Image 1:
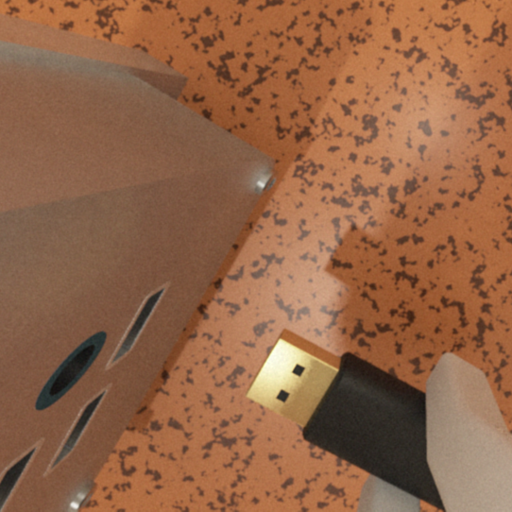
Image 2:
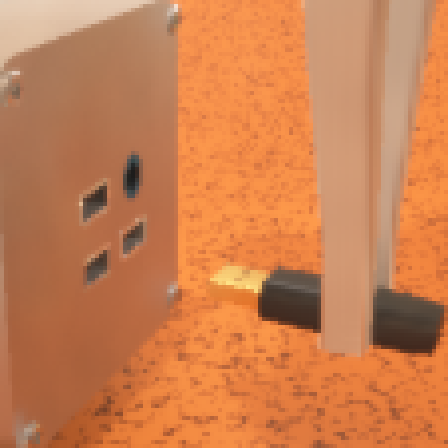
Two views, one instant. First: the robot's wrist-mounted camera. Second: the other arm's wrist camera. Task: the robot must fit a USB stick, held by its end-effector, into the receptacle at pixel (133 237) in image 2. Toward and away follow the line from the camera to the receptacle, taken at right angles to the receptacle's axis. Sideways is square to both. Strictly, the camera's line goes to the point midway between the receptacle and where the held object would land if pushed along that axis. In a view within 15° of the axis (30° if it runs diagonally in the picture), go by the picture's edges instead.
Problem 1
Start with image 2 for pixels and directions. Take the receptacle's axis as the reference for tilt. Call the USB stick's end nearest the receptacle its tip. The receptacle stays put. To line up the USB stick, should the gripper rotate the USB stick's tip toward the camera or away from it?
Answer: Rotate the tip 2° away from the camera.
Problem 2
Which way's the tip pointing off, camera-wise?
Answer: Toward the camera.
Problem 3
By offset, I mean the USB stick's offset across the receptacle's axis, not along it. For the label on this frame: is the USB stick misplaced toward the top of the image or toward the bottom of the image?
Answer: Bottom
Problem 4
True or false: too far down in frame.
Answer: True
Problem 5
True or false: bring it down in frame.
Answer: False
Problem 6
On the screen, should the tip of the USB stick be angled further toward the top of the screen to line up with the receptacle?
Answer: No
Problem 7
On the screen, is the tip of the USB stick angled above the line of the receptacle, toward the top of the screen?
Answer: Yes
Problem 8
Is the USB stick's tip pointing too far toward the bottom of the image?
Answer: No
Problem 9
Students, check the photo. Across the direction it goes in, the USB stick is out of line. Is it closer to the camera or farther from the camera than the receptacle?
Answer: Farther
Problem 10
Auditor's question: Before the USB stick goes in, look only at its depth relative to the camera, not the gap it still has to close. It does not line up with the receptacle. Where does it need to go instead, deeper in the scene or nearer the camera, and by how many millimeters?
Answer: Nearer the camera, 3.5 mm
